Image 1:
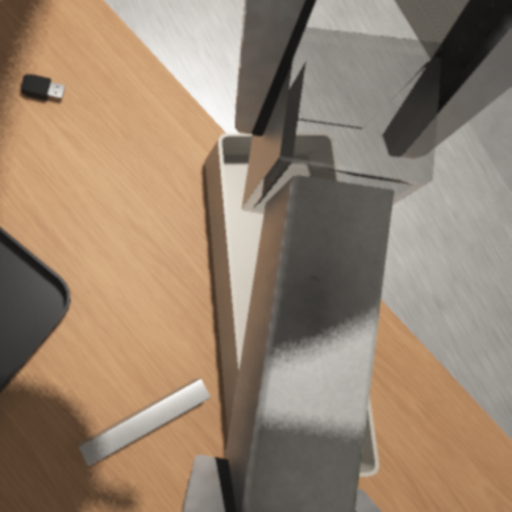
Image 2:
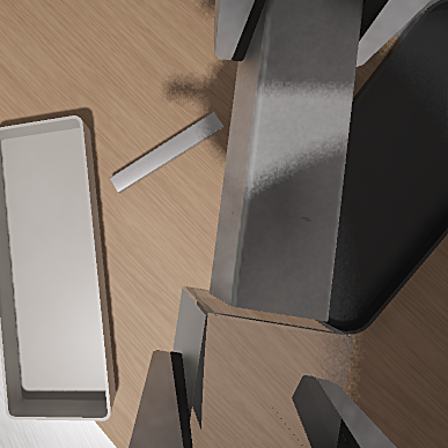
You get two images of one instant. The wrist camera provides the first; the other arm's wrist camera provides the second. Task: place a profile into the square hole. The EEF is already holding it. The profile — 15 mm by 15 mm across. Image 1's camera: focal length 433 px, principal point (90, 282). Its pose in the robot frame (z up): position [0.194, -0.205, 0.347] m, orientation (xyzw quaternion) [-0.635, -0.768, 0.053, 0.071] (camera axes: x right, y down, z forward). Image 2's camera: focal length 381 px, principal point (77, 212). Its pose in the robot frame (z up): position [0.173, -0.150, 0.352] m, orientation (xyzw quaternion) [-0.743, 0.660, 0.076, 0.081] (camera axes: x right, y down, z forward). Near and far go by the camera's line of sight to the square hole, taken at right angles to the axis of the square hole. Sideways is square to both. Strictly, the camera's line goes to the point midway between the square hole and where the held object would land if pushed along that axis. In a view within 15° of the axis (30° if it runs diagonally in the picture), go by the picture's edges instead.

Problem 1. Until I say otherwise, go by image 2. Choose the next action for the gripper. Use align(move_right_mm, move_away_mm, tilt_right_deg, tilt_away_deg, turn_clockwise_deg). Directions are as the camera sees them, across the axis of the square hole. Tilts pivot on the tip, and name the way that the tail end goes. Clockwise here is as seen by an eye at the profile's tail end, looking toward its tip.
align(-1.3, 1.7, 2, -4, 0)

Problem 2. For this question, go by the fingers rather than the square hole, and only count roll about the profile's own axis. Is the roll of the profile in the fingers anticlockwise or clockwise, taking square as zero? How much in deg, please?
0 deg
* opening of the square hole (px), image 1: (321, 199)
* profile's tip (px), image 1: (323, 198)
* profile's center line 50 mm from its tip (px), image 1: (279, 506)
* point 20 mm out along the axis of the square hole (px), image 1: (308, 311)
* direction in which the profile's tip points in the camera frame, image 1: [0.20, -0.97, 0.12]
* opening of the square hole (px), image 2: (253, 307)
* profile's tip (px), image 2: (261, 305)
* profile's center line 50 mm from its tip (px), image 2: (294, 31)
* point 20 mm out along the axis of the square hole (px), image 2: (270, 198)
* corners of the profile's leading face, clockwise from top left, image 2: (207, 292), (287, 304), (330, 322), (230, 306)
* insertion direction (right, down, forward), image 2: [-0.14, 0.99, 0.02]
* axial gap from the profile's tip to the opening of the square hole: 1 mm
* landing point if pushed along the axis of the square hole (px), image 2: (261, 310)
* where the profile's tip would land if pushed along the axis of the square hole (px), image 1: (323, 193)
